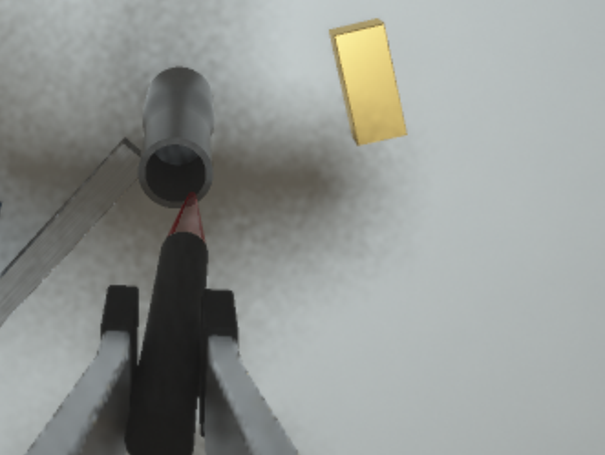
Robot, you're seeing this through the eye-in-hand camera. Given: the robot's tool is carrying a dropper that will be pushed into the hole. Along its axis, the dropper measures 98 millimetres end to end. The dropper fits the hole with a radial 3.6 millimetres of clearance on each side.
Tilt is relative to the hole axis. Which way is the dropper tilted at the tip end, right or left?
Right

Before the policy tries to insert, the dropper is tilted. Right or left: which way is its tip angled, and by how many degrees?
Right, 3 degrees

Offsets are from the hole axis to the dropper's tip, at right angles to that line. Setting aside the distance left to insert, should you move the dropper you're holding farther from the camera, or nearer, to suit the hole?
Nearer

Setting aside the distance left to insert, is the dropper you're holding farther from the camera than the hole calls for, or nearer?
Farther

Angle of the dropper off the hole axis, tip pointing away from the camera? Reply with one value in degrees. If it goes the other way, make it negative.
-3

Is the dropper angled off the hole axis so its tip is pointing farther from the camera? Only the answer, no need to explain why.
No

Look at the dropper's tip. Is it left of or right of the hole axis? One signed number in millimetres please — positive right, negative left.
5
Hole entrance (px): (175, 173)
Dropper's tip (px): (192, 195)
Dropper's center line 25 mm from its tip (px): (186, 237)
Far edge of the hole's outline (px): (174, 202)
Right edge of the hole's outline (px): (206, 174)
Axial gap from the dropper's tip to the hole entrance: 10 mm
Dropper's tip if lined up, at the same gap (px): (174, 185)
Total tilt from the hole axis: 5°
